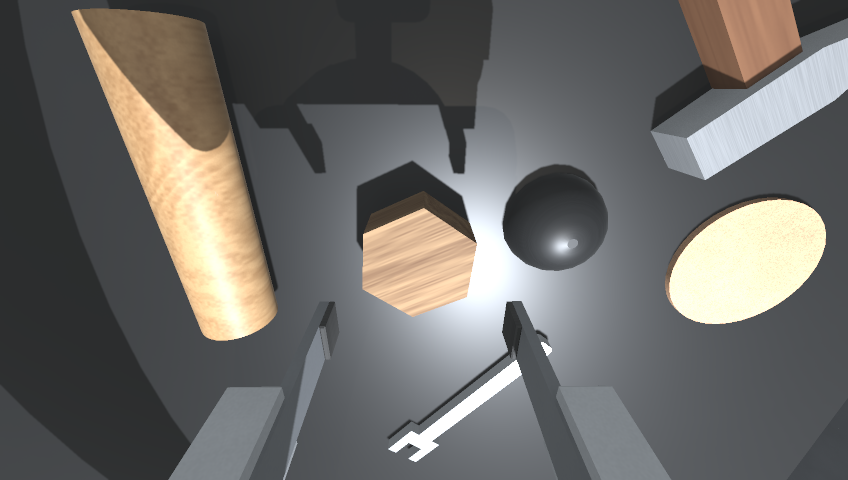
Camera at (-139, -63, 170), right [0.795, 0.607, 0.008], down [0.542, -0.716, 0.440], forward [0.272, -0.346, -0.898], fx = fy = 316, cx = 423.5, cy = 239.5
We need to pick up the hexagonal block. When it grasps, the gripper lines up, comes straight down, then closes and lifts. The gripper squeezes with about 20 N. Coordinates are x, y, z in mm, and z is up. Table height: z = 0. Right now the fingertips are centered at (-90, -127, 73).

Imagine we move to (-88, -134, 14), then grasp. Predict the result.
It's held firmly, and lifts cleanly.
